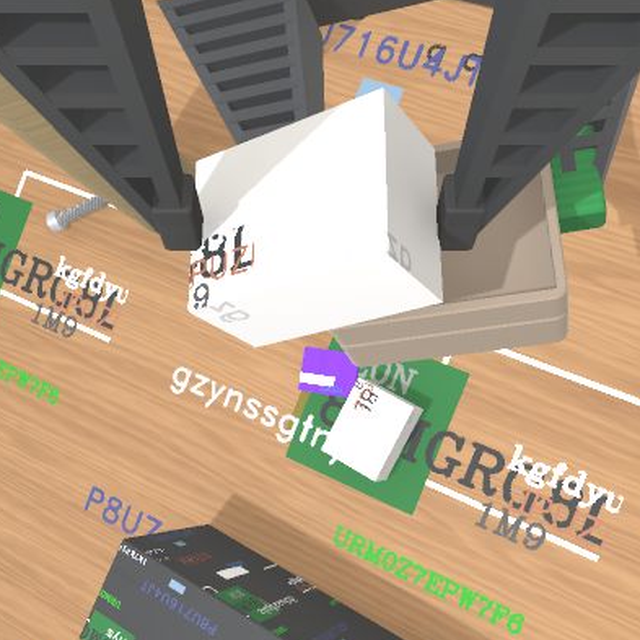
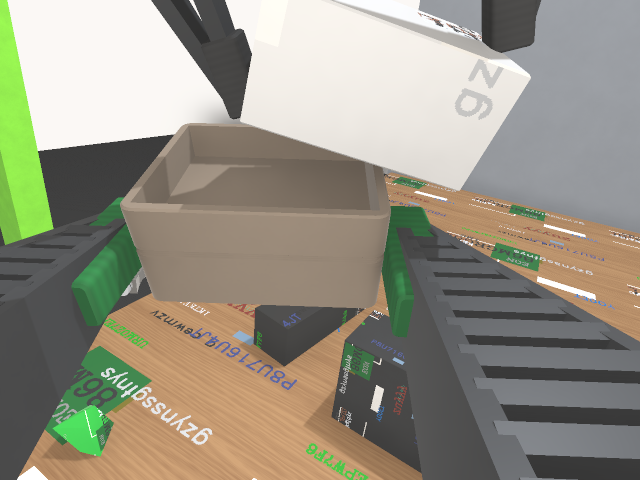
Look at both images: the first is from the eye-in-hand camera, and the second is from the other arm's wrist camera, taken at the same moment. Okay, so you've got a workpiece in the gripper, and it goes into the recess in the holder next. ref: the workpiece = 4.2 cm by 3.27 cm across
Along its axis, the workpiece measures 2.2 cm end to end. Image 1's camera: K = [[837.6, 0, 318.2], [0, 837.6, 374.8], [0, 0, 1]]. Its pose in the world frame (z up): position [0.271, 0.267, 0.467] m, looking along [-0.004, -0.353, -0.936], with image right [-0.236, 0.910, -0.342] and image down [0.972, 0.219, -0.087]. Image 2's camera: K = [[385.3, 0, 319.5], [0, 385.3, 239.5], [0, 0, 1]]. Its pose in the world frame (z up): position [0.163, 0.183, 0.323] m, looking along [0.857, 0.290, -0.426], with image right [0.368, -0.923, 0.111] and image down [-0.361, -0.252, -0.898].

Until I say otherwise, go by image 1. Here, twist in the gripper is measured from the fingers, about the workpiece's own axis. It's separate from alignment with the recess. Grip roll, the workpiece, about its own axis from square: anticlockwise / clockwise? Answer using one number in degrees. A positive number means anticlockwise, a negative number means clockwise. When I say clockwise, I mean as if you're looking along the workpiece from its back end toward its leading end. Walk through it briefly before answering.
Across its leading end, its midline runs from [258, 276] to [439, 223]
Square in the fingers, that would run from [258, 276] to [439, 223]
So it's rolled about 0°
Answer: 0
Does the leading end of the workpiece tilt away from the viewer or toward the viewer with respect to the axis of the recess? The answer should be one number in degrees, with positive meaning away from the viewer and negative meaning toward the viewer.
-5
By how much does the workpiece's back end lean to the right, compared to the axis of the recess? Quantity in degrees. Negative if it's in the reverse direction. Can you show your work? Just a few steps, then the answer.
Leading end at [343, 251]
20 mm back along its center line: [287, 207]
If it were straight, that would be at [315, 200]
The difference has a component of 29.3 px to the left
At about 5.54 px/mm, that's 29.3 / 5.54 = 5.3 mm
Its back end leans asin(5.3 / 20) = 15° that way, so its leading end points to the right
Answer: -15
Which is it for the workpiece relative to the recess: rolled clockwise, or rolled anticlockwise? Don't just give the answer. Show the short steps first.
Across its leading end, its midline runs from [258, 276] to [439, 223]
Matched to the recess, that would run from [258, 279] to [439, 220]
So it's rolled about 2° clockwise
Answer: Clockwise
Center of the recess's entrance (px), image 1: [434, 226]
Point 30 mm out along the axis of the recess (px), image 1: [408, 142]
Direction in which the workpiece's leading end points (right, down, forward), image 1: [0.53, 0.29, 0.80]
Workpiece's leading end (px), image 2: [353, 124]
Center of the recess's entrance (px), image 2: [268, 160]
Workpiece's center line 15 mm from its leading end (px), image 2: [380, 51]
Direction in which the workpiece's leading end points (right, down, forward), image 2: [-0.29, 0.74, 0.61]
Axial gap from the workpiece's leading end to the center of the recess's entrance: 6.2 mm
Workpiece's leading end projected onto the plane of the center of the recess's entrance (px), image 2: [351, 150]
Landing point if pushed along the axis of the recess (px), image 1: [350, 265]
